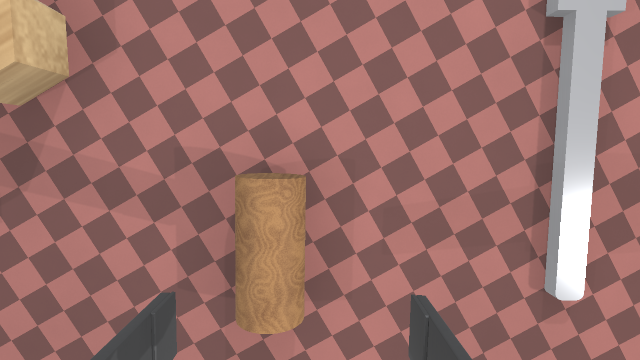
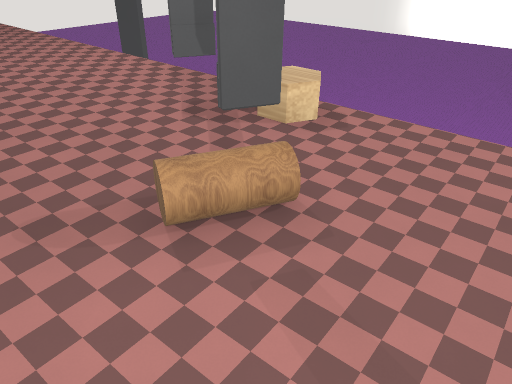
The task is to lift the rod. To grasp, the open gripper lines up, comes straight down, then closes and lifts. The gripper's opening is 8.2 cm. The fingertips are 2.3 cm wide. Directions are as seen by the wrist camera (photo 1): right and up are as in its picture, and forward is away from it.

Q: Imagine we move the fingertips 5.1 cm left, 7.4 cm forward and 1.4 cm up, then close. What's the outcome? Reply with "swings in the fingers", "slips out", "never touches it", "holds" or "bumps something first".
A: bumps something first
